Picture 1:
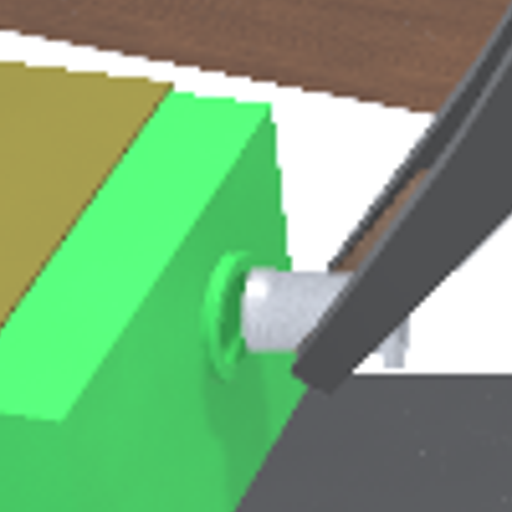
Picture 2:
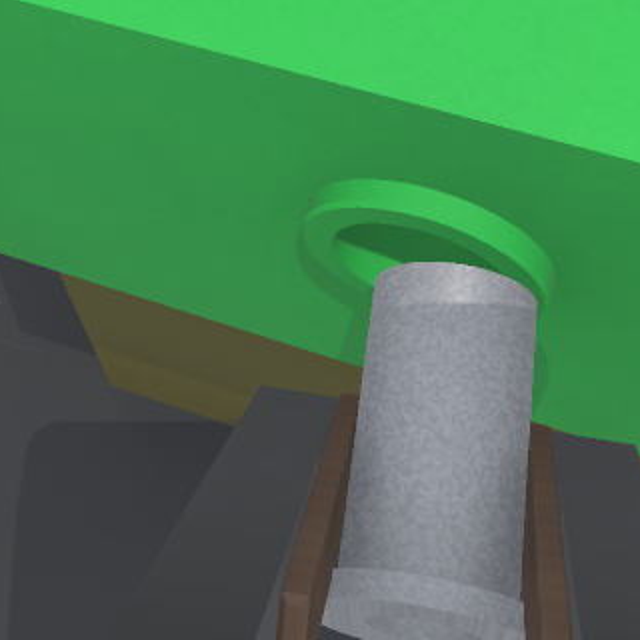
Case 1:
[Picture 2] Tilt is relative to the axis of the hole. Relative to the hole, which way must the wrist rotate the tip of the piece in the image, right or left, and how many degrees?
Right, 9 degrees

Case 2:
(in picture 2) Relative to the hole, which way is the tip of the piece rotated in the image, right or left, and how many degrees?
Left, 9 degrees

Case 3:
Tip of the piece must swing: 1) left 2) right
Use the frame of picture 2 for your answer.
2

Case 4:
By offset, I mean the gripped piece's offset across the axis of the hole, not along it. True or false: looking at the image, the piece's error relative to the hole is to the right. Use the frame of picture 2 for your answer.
True
